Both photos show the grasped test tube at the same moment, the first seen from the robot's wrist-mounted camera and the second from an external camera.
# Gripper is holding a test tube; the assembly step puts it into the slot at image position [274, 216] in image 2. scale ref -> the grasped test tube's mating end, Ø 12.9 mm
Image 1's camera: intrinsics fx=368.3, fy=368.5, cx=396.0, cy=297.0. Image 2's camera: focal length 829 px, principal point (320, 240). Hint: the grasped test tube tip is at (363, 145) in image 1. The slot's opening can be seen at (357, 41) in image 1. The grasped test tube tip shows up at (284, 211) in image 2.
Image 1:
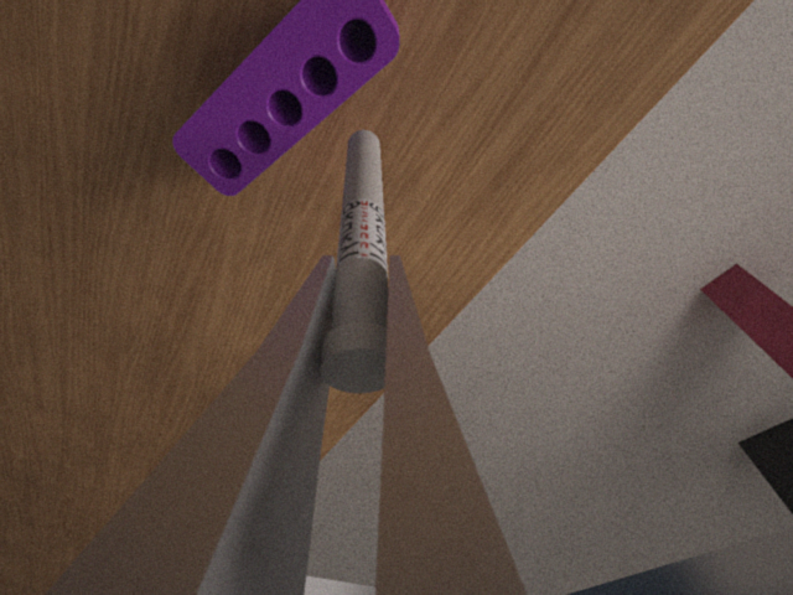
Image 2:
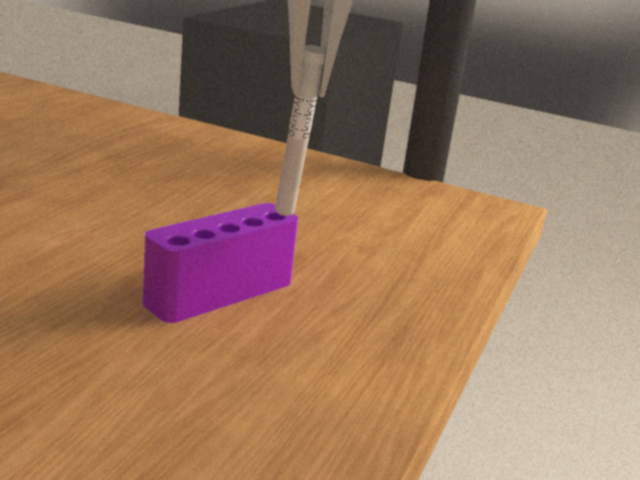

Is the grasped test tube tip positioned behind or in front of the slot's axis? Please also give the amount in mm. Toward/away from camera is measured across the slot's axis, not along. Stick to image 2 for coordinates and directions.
in front, 32.6 mm
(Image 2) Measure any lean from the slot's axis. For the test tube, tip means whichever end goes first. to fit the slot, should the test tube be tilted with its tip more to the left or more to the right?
right
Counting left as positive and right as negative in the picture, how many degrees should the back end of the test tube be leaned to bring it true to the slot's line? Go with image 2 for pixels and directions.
4°
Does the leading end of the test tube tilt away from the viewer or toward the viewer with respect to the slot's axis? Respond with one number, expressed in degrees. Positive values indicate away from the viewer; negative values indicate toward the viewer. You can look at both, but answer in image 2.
+5
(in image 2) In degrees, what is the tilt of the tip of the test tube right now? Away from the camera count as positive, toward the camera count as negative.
+5°
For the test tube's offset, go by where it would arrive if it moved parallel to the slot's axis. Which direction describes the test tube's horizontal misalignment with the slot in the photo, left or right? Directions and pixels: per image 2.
Right
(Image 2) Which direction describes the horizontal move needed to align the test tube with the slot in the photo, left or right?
Left
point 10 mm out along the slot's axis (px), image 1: (354, 44)
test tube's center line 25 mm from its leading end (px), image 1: (363, 173)
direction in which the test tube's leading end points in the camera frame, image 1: [-0.06, -0.70, 0.71]
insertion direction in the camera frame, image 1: [0.00, -0.63, 0.77]
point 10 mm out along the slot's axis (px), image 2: (276, 202)
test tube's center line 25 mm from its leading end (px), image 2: (290, 176)
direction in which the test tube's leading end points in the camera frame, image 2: [-0.18, 0.85, 0.49]
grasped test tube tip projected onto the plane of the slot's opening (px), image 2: (281, 236)
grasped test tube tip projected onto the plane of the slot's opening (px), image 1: (366, 132)
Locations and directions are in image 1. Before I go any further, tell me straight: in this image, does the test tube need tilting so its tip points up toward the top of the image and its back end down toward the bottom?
No
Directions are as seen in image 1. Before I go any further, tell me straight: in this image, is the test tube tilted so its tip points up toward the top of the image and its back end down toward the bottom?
Yes
